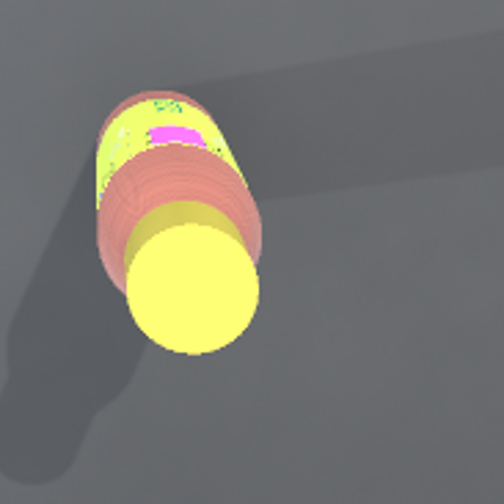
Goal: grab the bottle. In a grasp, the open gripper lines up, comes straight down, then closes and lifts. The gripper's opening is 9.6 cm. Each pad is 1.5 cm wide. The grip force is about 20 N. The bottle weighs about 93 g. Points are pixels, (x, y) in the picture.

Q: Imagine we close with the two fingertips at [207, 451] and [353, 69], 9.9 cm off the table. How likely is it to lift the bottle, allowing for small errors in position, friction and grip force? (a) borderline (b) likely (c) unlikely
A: c
